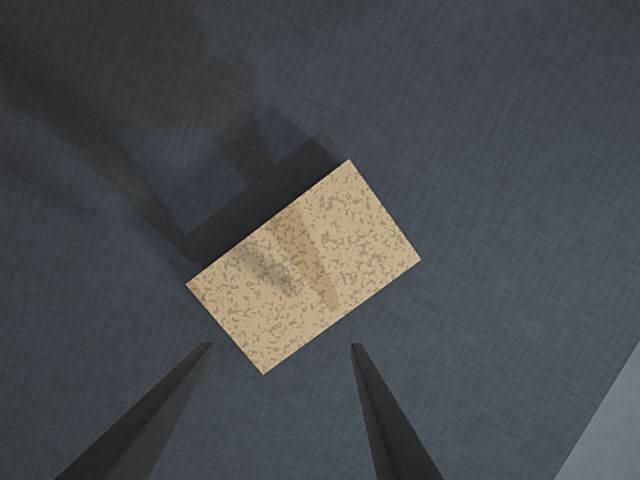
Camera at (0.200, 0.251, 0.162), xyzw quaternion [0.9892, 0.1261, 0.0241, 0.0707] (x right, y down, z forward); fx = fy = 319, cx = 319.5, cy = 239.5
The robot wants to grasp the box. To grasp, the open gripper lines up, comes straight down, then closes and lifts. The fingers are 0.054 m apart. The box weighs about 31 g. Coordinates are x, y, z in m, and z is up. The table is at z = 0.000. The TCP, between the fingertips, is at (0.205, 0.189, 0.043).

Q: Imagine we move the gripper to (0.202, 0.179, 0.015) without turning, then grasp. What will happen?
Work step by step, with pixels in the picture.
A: Open fingertips: (221, 338) and (333, 338)
Their height above the table: 0.015 m
Way in: clear.
The fingers overlap it by 0.010 m from their tips.
They meet a corner or a slope.
That's too steep for friction to hold.
Answer: It slips out as the fingers close.
